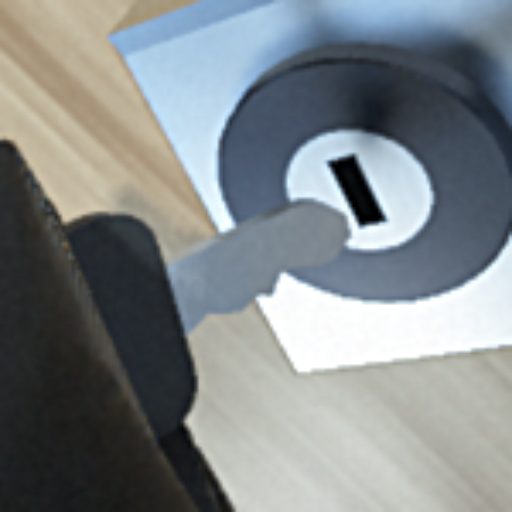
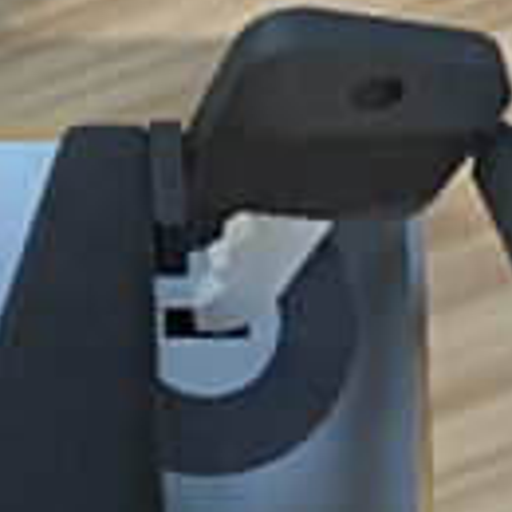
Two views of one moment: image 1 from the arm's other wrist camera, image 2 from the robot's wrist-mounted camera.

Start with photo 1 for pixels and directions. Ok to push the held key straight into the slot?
Not yet. Swing the held key's rear end 31.0° right and 7.2° towards the camera, pivoting on its tip. Then push it straight in.
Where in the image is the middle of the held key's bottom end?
(340, 224)
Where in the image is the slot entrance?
(357, 191)
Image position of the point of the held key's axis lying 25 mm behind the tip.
(122, 326)
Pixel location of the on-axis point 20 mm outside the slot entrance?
(293, 321)
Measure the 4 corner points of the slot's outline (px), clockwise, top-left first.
(325, 160), (355, 152), (389, 222), (359, 228)
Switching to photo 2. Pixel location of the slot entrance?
(206, 322)
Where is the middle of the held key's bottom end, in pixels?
(208, 319)
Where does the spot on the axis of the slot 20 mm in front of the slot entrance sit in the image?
(220, 315)
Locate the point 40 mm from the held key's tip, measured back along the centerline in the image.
(393, 44)
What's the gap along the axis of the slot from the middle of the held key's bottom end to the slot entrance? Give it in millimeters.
5.3 mm
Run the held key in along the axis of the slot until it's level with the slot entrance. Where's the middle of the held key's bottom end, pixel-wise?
(205, 321)
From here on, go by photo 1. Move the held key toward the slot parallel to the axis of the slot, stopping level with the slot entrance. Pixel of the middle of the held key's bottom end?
(356, 192)
